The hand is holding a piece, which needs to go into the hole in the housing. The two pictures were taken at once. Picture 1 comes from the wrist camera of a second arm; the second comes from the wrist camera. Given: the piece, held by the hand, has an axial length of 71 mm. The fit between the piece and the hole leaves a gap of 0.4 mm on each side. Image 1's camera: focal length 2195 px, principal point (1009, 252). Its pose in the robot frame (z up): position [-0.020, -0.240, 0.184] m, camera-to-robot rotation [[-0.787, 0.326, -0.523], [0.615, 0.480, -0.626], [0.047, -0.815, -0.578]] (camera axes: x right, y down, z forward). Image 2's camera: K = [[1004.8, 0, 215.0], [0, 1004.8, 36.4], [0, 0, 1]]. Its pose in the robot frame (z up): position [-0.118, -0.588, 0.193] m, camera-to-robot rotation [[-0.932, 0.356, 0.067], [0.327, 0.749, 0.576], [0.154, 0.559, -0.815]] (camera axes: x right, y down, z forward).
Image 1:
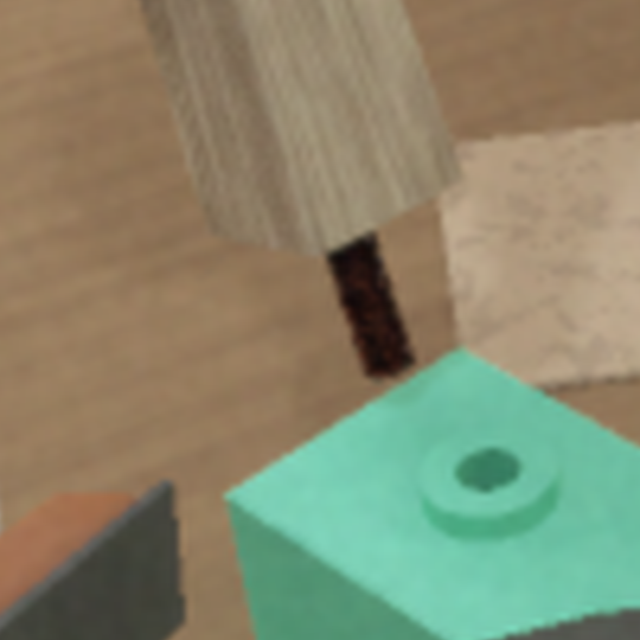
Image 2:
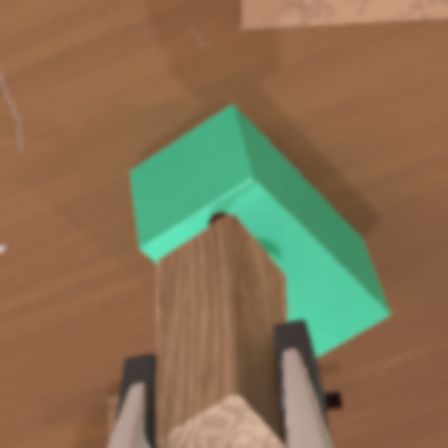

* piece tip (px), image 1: (389, 367)
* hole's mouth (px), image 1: (488, 470)
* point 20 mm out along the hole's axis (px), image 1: (469, 316)
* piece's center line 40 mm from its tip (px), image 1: (277, 23)
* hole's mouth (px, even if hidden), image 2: (252, 272)
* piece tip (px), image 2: (220, 222)
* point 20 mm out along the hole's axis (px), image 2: (269, 339)
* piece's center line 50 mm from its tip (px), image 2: (223, 366)
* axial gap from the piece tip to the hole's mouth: 0.0009 m
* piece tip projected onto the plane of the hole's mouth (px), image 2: (220, 219)
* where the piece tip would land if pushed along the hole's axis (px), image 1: (390, 374)
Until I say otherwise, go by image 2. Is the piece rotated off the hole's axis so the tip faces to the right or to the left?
right
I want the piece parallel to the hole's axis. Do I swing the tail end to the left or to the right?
right
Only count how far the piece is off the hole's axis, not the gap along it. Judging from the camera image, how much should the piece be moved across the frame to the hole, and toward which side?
4.6 mm toward the right
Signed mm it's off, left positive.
4.6 mm
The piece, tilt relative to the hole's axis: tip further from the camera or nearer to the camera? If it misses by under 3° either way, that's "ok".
further
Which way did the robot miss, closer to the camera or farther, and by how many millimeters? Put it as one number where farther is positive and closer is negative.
-19.8 mm
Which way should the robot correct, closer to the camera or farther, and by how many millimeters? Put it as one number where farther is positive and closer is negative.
+19.8 mm
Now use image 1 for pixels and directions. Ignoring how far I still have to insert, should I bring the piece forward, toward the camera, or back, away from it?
I should bring it forward.
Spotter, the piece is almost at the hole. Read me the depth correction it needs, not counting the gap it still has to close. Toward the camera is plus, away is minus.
+18.4 mm
